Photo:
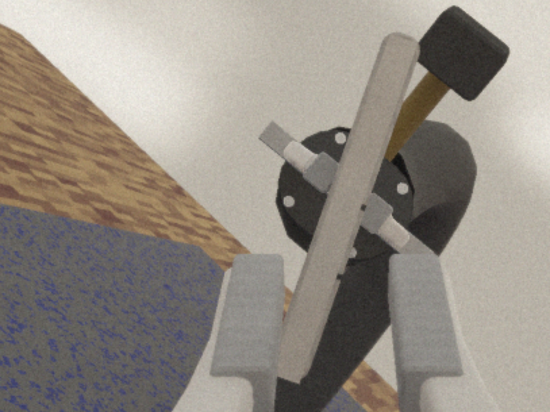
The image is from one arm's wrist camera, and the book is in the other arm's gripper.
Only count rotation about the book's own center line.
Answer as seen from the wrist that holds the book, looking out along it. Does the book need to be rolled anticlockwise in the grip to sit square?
yes

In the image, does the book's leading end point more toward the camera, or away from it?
toward

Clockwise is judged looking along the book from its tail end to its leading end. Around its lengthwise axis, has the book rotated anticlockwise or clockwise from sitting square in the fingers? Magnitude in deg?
clockwise, 20°

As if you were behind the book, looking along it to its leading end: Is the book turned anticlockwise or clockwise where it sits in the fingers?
clockwise
